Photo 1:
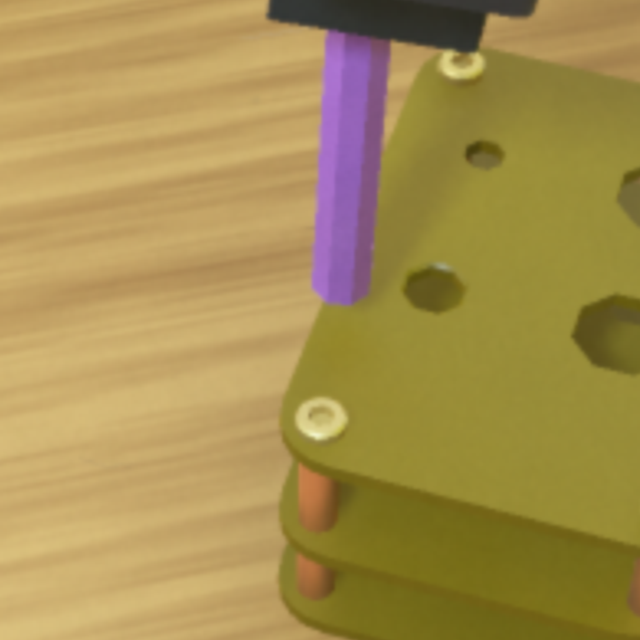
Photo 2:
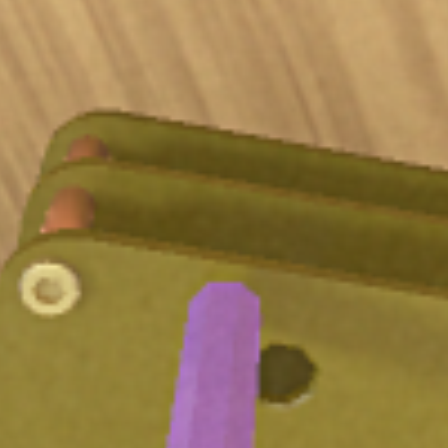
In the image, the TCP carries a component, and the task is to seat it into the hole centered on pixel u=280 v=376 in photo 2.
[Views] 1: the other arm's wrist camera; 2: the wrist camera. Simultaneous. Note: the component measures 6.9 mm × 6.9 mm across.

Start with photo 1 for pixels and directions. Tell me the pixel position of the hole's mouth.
[434, 287]
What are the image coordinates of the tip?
[341, 284]
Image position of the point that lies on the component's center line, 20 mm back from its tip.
[349, 169]
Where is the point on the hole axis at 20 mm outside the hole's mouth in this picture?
[445, 171]
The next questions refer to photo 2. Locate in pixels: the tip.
[226, 310]
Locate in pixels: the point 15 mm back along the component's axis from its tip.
[216, 399]
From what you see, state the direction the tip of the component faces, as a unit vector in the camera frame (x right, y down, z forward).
[-0.04, -0.41, 0.91]
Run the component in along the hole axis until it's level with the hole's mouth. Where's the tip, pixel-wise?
[227, 285]
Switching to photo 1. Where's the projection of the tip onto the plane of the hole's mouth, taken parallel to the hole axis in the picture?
[340, 312]
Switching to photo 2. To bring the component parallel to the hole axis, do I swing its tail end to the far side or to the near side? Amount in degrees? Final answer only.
1° to the near side
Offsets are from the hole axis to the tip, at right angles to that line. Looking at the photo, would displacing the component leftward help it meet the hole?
No
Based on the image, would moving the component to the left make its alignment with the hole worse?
Yes
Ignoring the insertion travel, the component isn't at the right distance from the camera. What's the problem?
It's too close to the camera.
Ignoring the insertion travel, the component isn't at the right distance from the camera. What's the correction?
Move it farther from the camera.
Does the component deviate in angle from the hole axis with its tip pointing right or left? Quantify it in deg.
2° right
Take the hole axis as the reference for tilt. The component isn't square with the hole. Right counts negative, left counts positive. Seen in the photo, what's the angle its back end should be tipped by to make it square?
-2°
